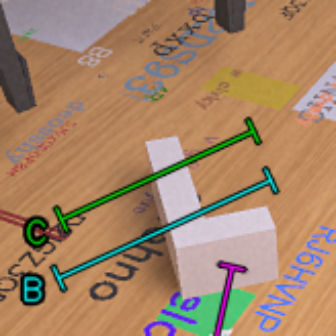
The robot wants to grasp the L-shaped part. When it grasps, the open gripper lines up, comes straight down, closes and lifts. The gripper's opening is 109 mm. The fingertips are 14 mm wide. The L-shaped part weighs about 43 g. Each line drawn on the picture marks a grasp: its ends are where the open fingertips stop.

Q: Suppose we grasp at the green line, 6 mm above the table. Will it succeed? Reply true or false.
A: false
